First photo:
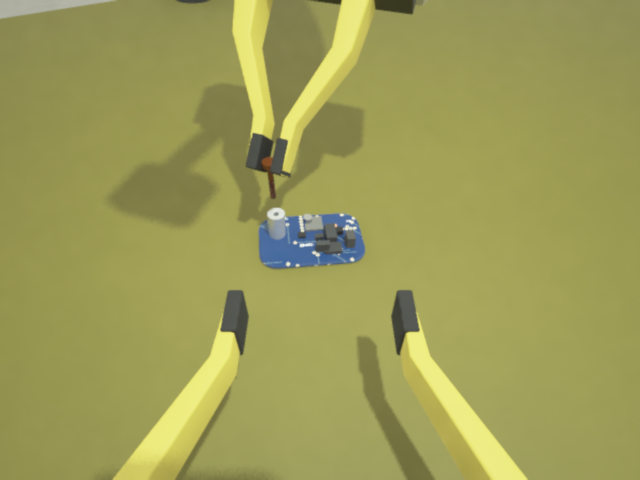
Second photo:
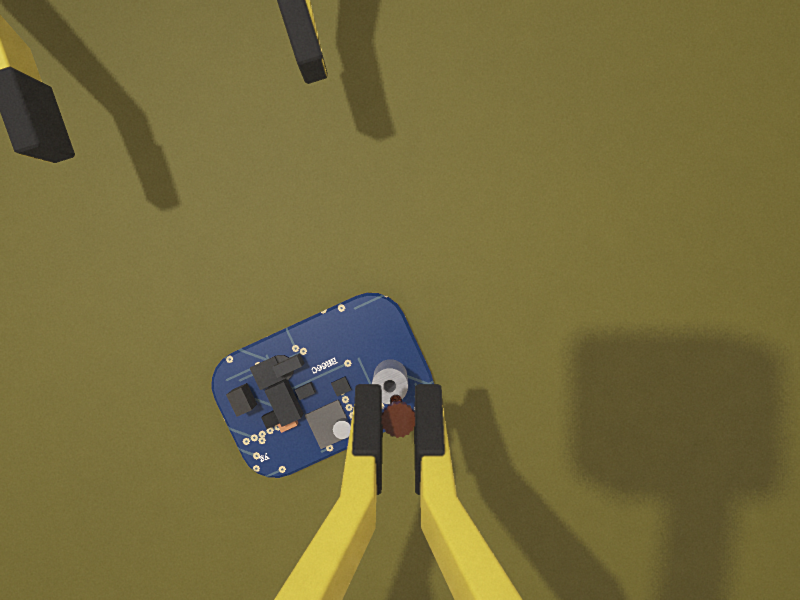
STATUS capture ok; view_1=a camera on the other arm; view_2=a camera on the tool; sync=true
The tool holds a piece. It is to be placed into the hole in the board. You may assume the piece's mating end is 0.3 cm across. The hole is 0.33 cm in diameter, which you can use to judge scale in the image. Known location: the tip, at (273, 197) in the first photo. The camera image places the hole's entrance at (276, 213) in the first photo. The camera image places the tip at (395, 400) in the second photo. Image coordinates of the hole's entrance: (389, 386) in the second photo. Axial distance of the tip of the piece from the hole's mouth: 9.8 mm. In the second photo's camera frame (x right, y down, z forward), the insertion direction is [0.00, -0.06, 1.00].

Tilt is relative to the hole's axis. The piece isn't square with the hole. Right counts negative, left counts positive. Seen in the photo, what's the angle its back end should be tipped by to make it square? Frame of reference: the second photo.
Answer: 2°
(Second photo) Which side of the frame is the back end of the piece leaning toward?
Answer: Right
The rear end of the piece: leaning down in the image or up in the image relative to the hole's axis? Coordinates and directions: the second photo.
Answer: Up
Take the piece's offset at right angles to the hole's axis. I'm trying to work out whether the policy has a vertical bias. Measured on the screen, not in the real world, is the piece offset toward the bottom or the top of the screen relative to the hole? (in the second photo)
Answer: Bottom
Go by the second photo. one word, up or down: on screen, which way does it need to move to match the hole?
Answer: up
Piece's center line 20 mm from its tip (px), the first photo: (269, 166)
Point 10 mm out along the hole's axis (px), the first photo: (275, 199)
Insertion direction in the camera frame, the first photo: [-0.03, 0.68, 0.73]
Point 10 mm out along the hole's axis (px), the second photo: (389, 394)
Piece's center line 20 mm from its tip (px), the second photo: (398, 417)
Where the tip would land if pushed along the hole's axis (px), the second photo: (395, 392)
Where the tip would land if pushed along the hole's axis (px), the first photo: (274, 211)
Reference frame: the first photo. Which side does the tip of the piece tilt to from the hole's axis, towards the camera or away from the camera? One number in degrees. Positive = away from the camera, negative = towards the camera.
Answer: 1
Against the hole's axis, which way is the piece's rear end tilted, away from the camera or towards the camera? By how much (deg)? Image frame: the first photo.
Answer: Towards, 1°
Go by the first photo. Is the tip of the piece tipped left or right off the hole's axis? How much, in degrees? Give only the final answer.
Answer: Right, 2°
